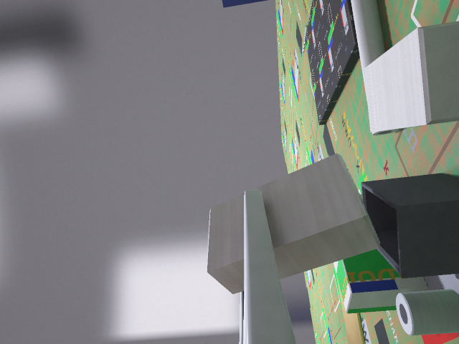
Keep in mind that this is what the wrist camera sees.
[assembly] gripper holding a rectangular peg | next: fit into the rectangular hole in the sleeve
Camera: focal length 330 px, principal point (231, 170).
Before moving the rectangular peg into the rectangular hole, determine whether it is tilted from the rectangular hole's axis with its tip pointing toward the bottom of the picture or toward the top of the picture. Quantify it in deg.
up, 14°
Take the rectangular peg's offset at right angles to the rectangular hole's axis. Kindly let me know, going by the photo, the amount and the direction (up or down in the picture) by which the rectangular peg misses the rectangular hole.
Up, 11.0 mm
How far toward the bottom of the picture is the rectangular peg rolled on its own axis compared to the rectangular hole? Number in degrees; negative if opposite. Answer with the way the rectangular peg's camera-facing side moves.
31
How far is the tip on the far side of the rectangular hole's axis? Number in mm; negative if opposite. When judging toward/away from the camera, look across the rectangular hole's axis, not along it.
-10.7
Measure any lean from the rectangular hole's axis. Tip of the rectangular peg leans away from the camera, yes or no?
No
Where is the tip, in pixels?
(359, 196)
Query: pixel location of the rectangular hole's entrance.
(378, 223)
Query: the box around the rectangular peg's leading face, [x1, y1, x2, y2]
[341, 155, 380, 242]
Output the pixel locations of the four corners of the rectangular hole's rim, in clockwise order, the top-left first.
(362, 188), (394, 211), (398, 268), (366, 233)
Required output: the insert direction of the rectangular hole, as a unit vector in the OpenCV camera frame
[0.99, -0.12, -0.10]
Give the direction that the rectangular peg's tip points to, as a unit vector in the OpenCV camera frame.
[0.86, -0.40, -0.33]
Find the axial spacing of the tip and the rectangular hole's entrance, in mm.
8.2 mm
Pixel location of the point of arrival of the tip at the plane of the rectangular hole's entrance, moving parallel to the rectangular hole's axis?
(382, 194)
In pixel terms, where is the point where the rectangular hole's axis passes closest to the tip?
(357, 225)
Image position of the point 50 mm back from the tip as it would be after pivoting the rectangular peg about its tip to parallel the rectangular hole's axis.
(228, 210)
